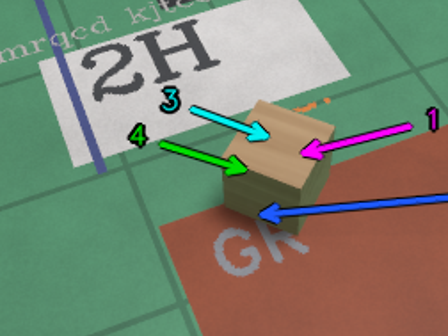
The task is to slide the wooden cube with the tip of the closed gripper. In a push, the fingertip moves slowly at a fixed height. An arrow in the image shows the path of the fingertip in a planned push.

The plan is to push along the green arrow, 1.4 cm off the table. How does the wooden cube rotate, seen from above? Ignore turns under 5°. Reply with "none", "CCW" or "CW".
CCW
